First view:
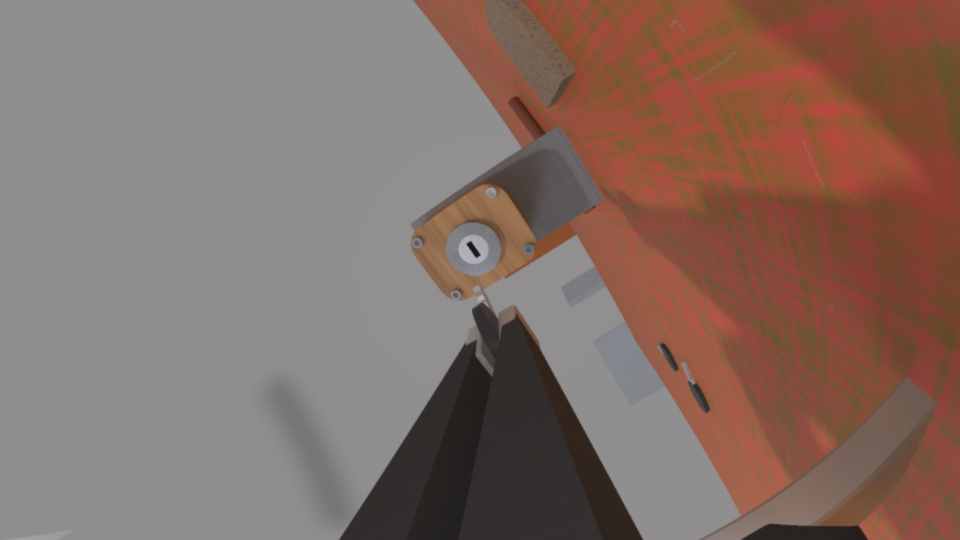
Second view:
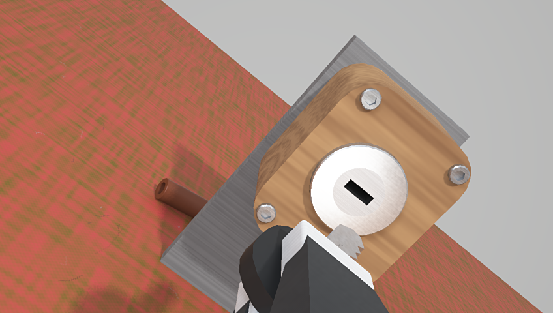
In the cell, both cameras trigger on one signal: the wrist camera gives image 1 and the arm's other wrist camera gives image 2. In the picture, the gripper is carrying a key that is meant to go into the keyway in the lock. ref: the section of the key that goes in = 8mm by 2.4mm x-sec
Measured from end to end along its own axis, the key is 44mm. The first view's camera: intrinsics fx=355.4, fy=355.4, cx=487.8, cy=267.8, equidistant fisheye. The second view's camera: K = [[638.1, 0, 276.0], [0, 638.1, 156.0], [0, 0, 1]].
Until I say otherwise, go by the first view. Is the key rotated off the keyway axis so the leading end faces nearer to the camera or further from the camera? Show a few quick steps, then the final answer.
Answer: Leading end at (477, 287)
20 mm back along its center line: (491, 320)
If it were straight, that would be at (474, 310)
The difference has a component of 8.0 px further from the camera
At about 2.75 px/mm, that's 8.0 / 2.75 = 2.9 mm
Its tail end leans asin(2.9 / 20) = 8° that way, so its leading end points nearer to the camera
=> Nearer

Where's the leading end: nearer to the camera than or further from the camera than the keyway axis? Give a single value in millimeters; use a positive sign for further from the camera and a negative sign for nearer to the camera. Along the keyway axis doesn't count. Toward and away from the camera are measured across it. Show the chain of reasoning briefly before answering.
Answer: The first view: leading end at (477, 287), keyway at (473, 249)
The second view: leading end at (352, 236), keyway at (358, 192)
Let g be the gap along the axis, d the offset away from the first view's camera, and s the offset to the right in the first view
s ≈ 4.5 mm
In the first view it looks 13.5 mm out along the axis: 0.28 g + 0.96 d - 0.05 s = 13.5
In the second view it looks 8.8 mm out along the axis: 0.38 g - 0.91 d - 0.17 s = 8.8
Solving: g = 35.0 mm, d = 4.1 mm
=> +4.1

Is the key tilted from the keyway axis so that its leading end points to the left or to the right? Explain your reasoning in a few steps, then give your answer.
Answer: Leading end at (477, 287)
20 mm back along its center line: (491, 320)
If it were straight, that would be at (474, 310)
The difference has a component of 18.7 px to the right
At about 3.07 px/mm, that's 18.7 / 3.07 = 6.1 mm
Its tail end leans asin(6.1 / 20) = 18° that way, so its leading end points to the left
=> Left

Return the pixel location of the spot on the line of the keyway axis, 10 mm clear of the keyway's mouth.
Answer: (472, 255)

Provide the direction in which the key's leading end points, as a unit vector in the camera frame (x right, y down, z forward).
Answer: [-0.25, -0.49, 0.83]

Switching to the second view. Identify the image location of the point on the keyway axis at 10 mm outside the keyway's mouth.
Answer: (362, 207)

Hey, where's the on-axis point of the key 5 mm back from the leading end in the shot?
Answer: (347, 244)

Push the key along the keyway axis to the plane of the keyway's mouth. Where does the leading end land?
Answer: (340, 178)

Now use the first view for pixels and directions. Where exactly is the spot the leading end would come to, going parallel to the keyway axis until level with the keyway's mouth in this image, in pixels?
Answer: (481, 259)

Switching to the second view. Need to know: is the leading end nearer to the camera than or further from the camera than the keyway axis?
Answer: Nearer

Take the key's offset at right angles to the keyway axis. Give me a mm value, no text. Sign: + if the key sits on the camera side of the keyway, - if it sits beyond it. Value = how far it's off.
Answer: 4.9

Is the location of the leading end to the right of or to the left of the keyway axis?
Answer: Left

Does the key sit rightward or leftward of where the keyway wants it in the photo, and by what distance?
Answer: Leftward, 3.8 mm
